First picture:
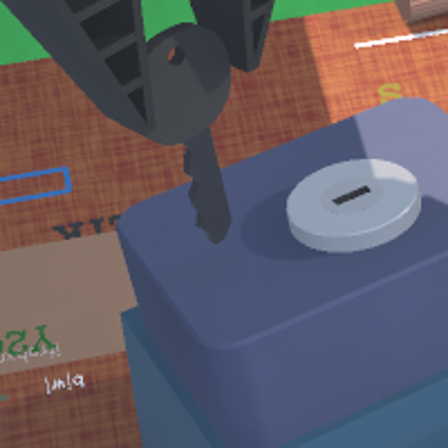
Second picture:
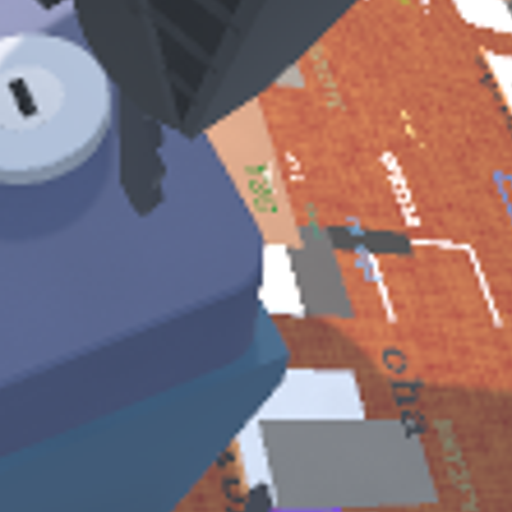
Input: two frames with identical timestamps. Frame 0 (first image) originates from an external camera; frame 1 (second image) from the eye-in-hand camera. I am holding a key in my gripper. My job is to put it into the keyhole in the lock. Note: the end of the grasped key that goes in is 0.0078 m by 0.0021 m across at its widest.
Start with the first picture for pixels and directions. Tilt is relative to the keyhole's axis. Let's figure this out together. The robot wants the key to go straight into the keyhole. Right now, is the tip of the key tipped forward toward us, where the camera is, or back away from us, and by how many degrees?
Back away from us, 2 degrees.
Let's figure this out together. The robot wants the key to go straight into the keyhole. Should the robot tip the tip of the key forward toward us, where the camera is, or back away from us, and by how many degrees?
Forward toward us, 2 degrees.
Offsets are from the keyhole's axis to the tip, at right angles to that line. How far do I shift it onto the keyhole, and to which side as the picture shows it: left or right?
29.7 mm to the right
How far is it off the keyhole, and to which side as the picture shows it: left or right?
29.7 mm to the left
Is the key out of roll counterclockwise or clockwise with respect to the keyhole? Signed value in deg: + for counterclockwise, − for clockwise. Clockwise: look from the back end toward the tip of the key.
17
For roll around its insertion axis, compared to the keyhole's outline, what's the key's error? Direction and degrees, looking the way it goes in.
Counterclockwise 17°
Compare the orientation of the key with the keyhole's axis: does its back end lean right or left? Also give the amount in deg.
1° right
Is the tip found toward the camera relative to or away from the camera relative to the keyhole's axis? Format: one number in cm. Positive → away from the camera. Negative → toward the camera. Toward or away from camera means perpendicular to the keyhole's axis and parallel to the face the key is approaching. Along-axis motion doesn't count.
-1.76
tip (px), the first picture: (217, 239)
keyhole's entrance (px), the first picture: (351, 195)
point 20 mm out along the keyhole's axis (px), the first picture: (335, 118)
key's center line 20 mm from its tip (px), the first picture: (197, 160)
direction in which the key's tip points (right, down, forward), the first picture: [0.14, 0.83, 0.54]
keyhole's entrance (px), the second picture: (22, 97)
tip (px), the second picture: (143, 208)
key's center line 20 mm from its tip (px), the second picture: (143, 126)
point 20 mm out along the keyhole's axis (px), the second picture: (6, 19)
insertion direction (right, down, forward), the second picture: [0.03, 0.42, 0.91]
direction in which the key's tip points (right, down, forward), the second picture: [0.00, 0.43, 0.90]
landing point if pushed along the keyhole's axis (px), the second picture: (145, 237)
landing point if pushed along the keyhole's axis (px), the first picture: (225, 272)
